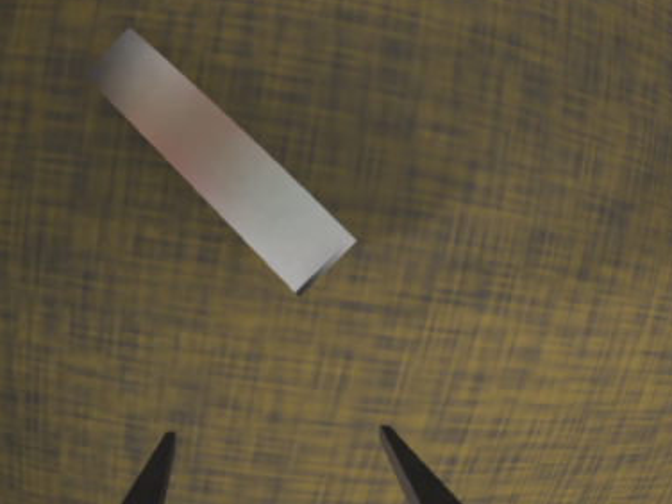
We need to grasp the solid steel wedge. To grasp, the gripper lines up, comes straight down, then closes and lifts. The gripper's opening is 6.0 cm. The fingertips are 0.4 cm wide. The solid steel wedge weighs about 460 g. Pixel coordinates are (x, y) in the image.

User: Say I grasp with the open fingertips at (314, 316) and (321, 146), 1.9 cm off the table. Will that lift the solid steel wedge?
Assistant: No.
